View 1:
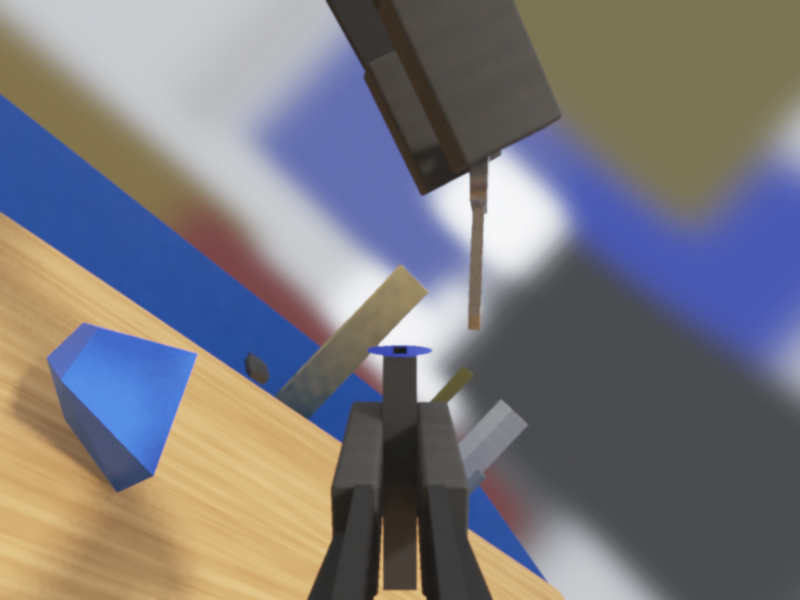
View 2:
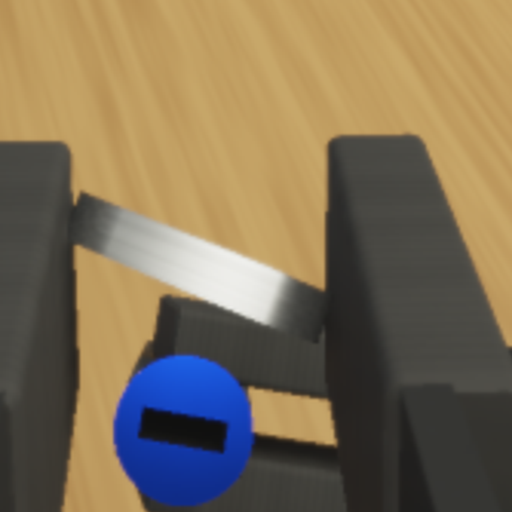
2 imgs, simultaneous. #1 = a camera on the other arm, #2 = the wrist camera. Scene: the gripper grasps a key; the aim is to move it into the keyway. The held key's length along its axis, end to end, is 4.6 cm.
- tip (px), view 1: (474, 329)
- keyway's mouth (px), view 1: (400, 350)
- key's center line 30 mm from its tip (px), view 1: (479, 191)
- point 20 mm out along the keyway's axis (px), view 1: (400, 259)
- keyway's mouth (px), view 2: (183, 429)
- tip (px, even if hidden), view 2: (225, 274)
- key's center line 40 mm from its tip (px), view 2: (198, 266)
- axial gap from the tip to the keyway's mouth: 4.8 mm
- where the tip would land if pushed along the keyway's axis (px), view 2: (225, 272)
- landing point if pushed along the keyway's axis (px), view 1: (474, 351)
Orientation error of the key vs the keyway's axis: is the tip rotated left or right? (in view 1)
left
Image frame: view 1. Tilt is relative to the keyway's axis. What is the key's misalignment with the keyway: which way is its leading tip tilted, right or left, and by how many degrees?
Left, 2 degrees
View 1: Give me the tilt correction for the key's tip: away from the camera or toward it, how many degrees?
Away from the camera, 4°
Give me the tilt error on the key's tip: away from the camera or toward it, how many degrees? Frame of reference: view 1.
Toward the camera, 4°
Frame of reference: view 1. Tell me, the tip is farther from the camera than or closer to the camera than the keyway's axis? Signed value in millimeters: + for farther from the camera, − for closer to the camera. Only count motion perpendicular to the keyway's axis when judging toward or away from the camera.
-0.4
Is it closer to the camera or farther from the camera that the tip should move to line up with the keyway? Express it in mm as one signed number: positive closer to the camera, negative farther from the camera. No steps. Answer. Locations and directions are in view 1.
-0.4
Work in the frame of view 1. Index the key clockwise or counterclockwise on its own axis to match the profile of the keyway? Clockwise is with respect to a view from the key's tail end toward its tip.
counterclockwise
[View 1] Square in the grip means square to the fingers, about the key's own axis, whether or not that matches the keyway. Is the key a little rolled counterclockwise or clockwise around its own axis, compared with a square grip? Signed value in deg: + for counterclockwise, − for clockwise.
-23
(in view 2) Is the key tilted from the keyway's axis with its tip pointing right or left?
right
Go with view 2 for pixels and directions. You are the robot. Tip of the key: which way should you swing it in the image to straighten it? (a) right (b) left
b
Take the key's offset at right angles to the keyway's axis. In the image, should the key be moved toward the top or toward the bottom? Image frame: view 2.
Bottom
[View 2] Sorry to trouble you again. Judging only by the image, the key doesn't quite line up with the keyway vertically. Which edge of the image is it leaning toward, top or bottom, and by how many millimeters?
Top, 15.6 mm
